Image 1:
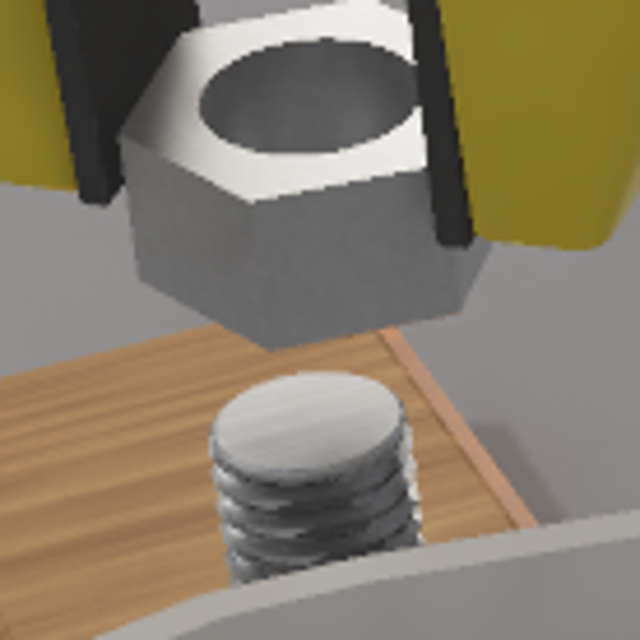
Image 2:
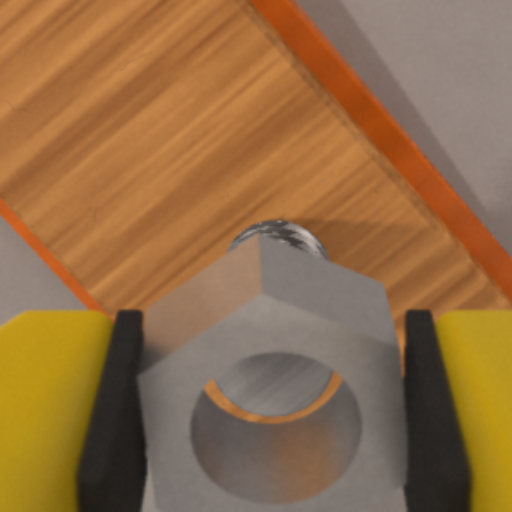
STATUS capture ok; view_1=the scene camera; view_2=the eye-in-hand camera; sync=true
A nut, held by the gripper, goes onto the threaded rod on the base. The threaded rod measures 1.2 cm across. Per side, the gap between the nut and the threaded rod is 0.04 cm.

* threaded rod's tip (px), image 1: (307, 419)
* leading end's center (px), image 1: (326, 246)
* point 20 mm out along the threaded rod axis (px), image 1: (265, 111)
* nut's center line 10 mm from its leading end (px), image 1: (310, 98)
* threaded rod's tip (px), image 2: (271, 359)
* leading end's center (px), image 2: (271, 354)
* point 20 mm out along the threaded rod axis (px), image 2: (265, 490)
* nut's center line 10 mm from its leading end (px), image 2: (276, 428)
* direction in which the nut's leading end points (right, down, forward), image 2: [-0.04, -0.24, 0.97]
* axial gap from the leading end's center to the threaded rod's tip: 8.8 mm
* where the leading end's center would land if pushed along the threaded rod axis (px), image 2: (273, 308)
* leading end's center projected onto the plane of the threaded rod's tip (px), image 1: (343, 377)

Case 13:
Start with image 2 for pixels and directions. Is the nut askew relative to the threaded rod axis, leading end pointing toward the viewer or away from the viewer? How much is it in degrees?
toward, 3.9 degrees

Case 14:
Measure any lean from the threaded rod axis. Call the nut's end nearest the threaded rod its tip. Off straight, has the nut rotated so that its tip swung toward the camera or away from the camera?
Toward the camera

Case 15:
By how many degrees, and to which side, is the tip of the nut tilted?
3.5° to the left

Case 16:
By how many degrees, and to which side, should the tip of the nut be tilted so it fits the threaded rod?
3.5° to the right

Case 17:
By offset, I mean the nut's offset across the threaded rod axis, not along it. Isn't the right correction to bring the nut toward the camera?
No

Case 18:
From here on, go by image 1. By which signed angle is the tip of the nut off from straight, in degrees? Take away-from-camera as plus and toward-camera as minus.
+5.1°

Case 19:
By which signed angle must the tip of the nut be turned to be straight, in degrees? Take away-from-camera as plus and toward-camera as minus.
-5.1°
